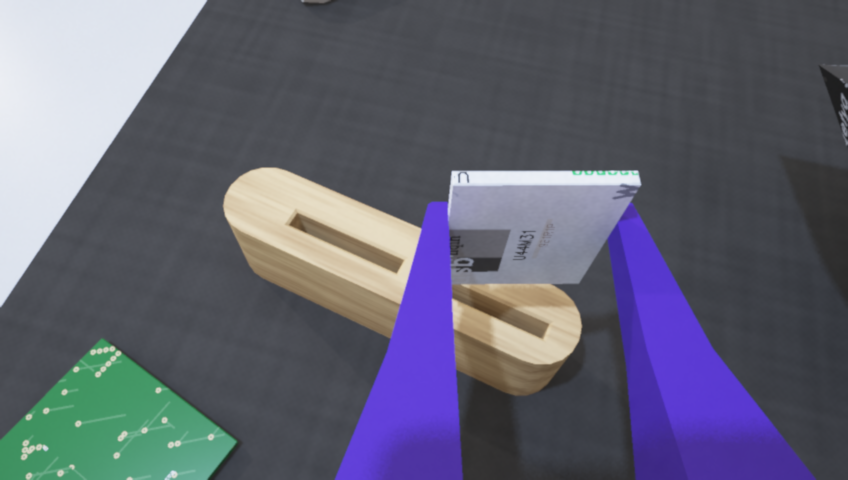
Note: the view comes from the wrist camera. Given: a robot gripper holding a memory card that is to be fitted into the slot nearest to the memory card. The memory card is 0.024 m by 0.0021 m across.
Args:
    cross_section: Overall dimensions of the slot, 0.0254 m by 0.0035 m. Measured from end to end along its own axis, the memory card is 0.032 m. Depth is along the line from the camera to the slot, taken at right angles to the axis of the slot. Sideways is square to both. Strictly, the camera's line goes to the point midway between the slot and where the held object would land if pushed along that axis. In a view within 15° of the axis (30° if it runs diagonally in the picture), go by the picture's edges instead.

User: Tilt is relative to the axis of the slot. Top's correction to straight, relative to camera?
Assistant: 2.1° away from the camera.
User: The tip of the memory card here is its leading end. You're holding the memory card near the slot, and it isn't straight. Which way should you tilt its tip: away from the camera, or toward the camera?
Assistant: toward
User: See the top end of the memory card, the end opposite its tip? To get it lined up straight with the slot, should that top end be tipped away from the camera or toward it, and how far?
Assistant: Away from the camera, 2.1 degrees.
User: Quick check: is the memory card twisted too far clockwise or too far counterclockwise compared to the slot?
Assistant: counterclockwise
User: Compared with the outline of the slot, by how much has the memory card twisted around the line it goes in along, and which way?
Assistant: Anticlockwise, 26.4°.
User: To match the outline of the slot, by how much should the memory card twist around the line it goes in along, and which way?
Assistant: Clockwise, 26.4°.
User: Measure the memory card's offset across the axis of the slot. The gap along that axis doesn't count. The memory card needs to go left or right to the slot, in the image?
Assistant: Left
